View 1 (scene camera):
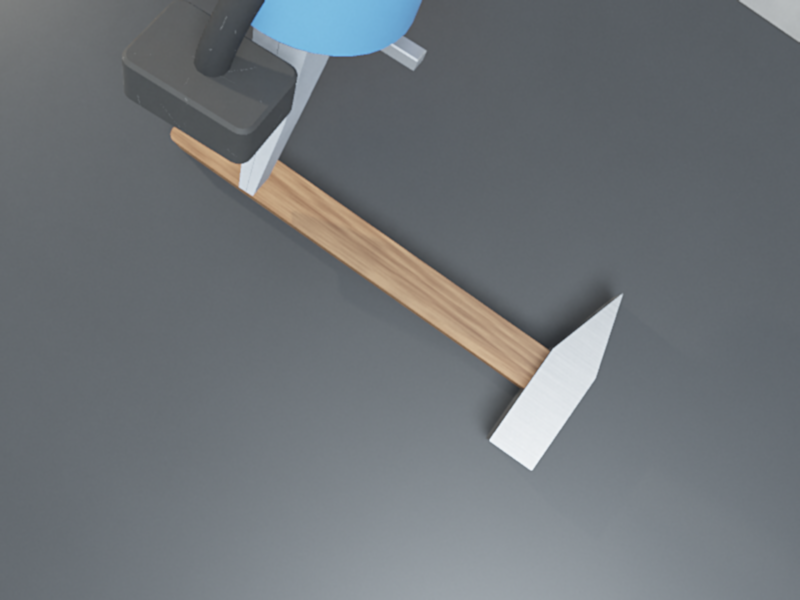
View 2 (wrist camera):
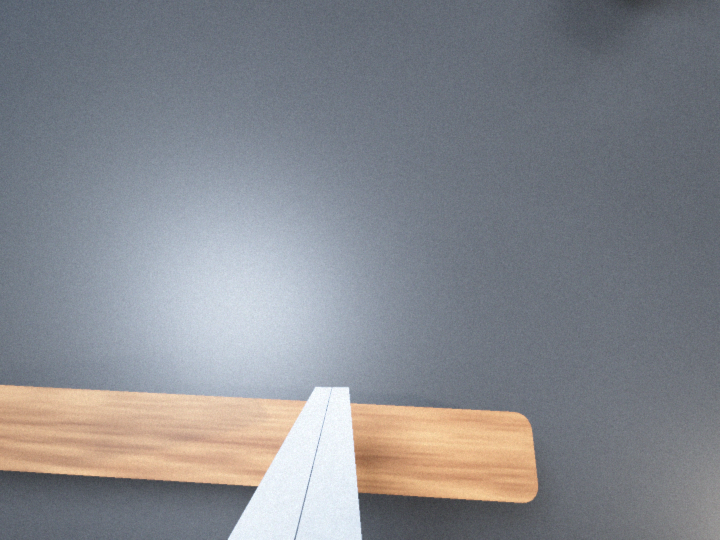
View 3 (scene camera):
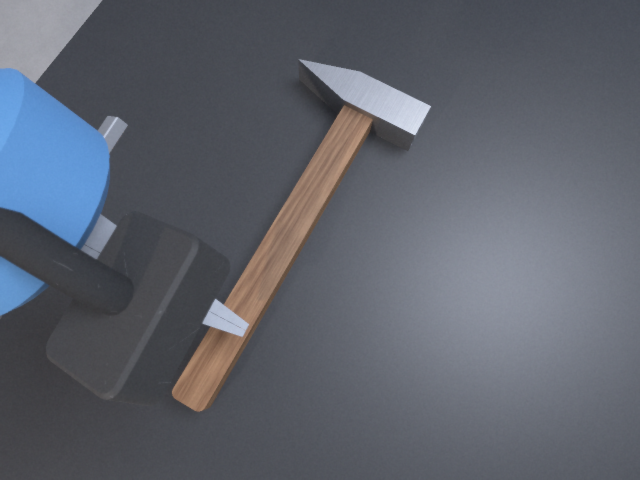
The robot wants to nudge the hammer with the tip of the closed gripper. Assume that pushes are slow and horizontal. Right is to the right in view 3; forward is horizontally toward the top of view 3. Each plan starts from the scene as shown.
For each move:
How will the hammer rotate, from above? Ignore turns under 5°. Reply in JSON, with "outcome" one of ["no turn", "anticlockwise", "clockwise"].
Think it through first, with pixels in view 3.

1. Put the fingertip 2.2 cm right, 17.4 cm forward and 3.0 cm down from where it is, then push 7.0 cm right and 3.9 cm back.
Center of mass: [358, 122]
Path: [285, 89] to [383, 138]
The line of the push goes through the center of mass.
That leaves almost no lever to turn it.
Answer: {"outcome": "no turn"}

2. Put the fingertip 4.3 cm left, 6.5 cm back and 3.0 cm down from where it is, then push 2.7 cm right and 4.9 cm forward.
Center of mass: [358, 122]
Path: [170, 439] to [219, 357]
Looking along the push, its line passes 0.2 cm left of the center of mass.
That leaves almost no lever to turn it.
Answer: {"outcome": "no turn"}

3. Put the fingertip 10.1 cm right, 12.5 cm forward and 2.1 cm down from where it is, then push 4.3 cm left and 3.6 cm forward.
Center of mass: [358, 122]
Path: [397, 147] to [334, 100]
Looking along the push, its line passes 0.1 cm right of the center of mass.
That leaves almost no lever to turn it.
Answer: {"outcome": "no turn"}
